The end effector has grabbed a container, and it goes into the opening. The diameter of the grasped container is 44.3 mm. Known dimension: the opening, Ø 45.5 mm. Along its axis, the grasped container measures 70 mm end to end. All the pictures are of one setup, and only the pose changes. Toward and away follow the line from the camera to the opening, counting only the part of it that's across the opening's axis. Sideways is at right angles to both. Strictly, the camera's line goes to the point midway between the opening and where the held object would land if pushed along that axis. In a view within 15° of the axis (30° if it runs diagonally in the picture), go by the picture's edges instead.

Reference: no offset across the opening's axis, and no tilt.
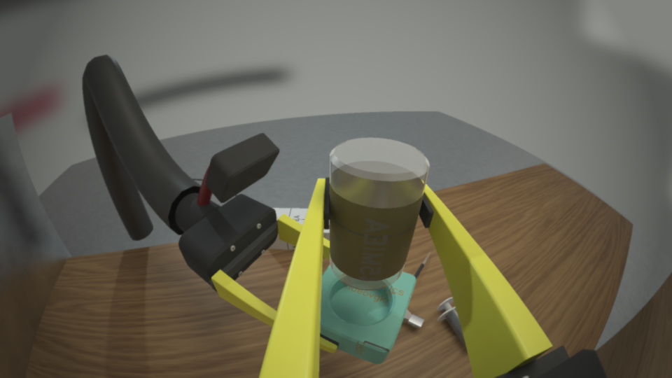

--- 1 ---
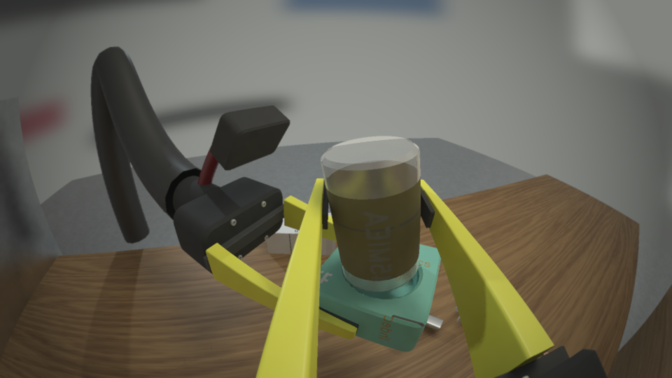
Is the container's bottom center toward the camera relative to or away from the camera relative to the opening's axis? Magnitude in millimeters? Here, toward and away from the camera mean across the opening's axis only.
2.3 mm toward
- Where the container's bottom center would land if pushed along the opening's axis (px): (379, 270)

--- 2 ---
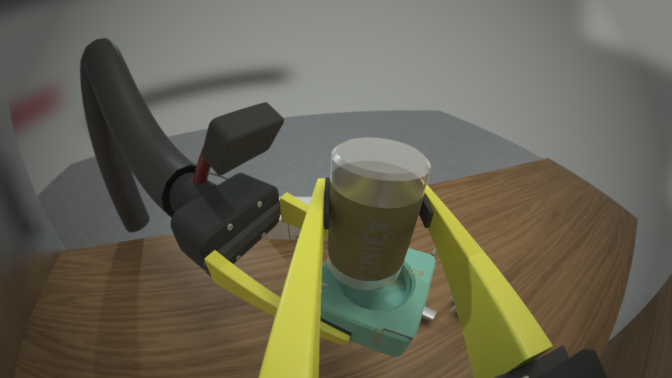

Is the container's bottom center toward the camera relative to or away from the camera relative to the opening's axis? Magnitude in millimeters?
2.5 mm away
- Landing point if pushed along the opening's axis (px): (363, 272)

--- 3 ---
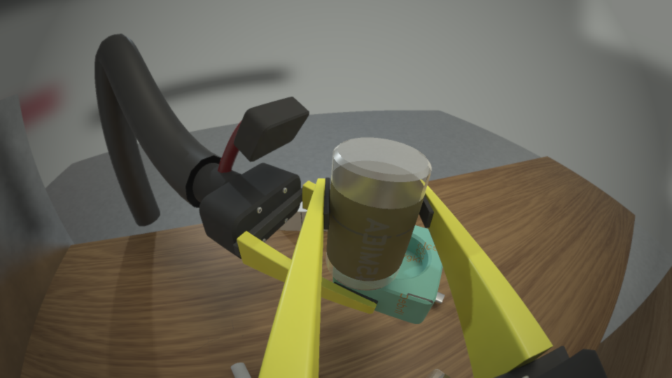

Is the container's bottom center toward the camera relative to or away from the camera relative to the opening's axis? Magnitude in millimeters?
24.1 mm toward
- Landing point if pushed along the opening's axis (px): (361, 271)

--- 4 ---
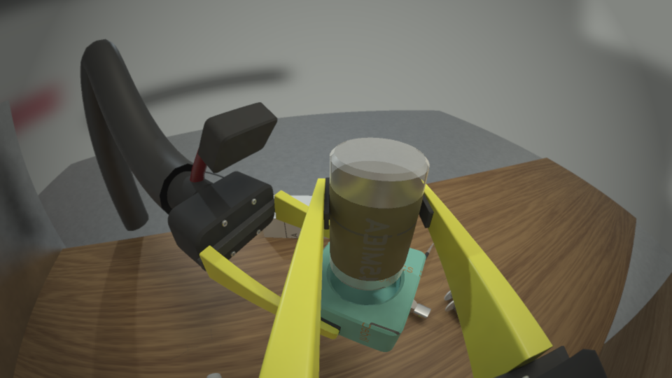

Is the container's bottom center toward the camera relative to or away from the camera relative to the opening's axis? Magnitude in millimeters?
0.3 mm away
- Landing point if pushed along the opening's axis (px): (365, 272)

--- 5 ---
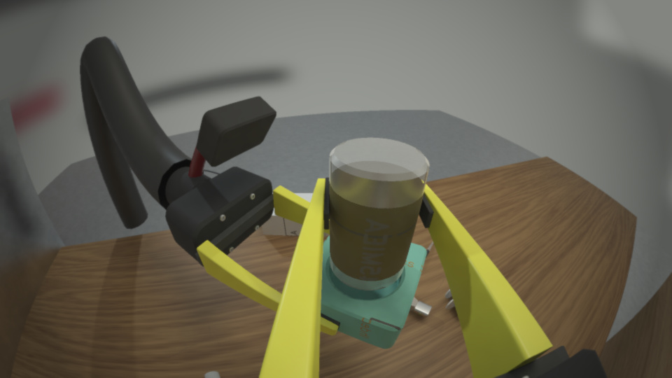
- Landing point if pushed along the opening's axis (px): (366, 267)

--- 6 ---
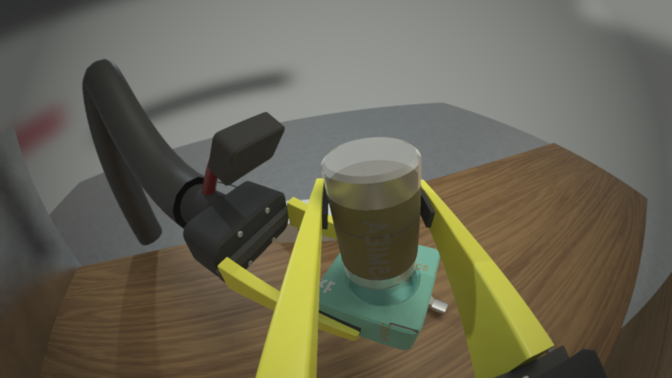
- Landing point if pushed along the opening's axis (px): (378, 273)

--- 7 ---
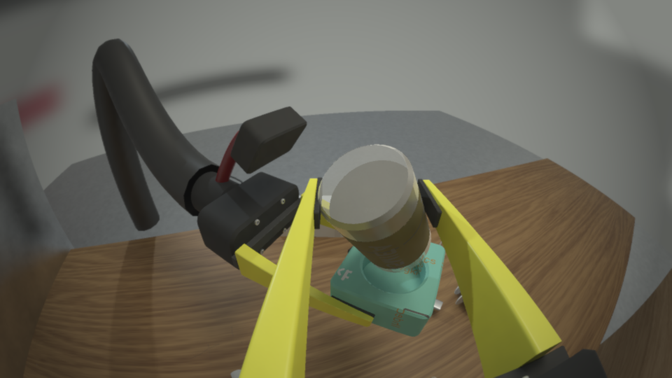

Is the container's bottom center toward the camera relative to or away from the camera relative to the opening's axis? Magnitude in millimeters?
4.4 mm away
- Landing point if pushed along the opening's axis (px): (393, 260)
